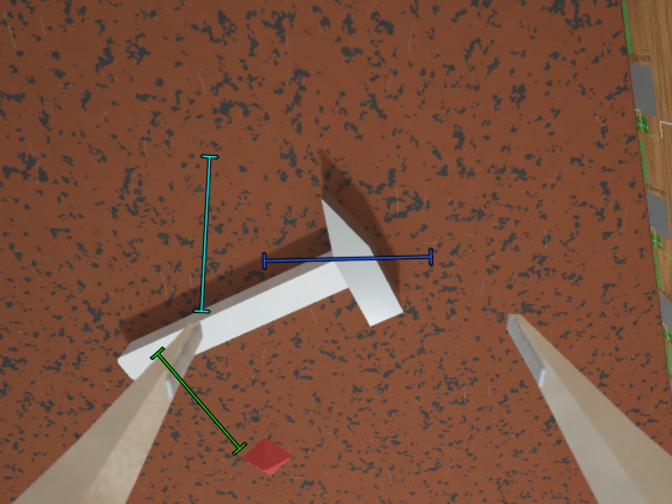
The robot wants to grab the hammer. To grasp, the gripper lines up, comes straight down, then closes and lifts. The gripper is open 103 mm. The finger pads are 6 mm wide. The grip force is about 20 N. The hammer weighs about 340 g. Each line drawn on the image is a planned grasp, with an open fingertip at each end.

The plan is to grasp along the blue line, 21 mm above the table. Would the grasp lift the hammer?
Yes.
